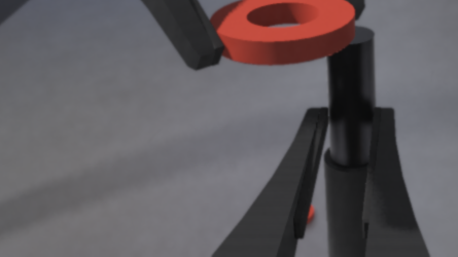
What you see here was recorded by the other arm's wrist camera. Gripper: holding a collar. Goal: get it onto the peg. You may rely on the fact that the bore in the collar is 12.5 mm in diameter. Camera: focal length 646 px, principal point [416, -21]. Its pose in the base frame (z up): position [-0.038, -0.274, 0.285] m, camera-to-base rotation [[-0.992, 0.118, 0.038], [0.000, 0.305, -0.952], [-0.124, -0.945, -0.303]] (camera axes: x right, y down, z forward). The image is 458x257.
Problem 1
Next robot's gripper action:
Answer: Move the collar 12.9 mm to the right and 37.1 mm further from the camera. Then guide it straight on.

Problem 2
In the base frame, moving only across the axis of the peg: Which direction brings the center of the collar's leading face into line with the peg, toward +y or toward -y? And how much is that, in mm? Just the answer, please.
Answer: 38.6 mm -y

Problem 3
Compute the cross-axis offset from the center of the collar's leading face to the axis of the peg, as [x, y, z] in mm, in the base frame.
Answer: [-6.9, -38.6, -1.4]

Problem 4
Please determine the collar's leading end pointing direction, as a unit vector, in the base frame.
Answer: [0.12, 0.01, -0.99]

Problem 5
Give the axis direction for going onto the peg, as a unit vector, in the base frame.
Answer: [0.12, 0.01, -0.99]

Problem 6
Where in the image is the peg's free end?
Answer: [349, 34]

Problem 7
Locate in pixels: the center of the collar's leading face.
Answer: [285, 36]

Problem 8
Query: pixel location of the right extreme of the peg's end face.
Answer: [374, 33]

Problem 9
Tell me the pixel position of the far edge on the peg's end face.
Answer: [348, 25]

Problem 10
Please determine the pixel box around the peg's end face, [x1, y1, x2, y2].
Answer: [325, 25, 374, 44]

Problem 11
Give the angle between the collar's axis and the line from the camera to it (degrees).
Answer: 68

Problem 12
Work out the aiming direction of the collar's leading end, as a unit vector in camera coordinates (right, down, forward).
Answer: [0.00, 0.96, 0.29]

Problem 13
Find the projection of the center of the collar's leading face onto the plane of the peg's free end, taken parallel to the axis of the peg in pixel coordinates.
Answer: [290, 114]
